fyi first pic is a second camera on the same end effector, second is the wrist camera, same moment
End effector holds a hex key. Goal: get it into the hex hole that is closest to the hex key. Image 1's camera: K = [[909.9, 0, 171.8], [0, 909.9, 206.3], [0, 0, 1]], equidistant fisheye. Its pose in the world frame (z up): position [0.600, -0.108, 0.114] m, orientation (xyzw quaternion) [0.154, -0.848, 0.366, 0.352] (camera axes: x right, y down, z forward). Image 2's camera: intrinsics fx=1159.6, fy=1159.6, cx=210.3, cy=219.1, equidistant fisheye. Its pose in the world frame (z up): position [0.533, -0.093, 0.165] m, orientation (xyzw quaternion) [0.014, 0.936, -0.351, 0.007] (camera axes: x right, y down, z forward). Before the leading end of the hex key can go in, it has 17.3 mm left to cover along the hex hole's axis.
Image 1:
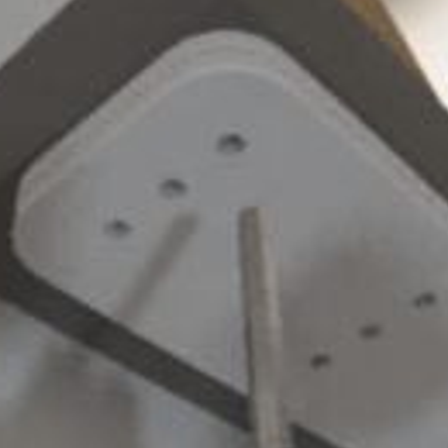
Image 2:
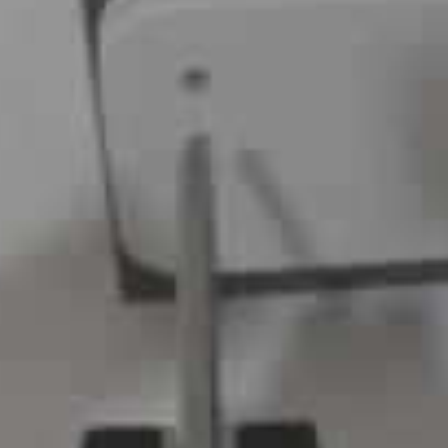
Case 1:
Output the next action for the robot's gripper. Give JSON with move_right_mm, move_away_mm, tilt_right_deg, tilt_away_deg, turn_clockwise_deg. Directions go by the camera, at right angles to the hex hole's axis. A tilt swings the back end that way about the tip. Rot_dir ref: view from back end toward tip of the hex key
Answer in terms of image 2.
{"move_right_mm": 1.1, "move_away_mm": 3.3, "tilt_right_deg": 2, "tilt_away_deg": 0, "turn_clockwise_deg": 0}
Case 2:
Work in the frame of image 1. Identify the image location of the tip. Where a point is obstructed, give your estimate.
(252, 215)
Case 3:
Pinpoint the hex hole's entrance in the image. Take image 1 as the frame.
(230, 146)
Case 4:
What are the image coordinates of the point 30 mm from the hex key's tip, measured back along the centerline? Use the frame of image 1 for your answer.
(269, 411)
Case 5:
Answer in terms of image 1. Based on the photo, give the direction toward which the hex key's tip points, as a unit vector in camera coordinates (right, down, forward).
[0.00, -0.69, 0.73]
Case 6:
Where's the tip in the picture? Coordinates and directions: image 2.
(194, 157)
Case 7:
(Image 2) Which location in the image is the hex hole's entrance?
(198, 81)
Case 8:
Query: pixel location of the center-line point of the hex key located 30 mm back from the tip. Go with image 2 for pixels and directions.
(199, 361)
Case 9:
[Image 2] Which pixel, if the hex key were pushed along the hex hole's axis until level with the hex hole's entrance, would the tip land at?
(188, 64)
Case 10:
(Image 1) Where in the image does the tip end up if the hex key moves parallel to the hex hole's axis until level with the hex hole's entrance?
(242, 129)
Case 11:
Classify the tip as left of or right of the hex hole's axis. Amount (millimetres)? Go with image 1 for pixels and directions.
right, 1.9 mm
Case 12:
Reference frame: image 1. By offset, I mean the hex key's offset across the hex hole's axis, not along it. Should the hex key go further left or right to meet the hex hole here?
left
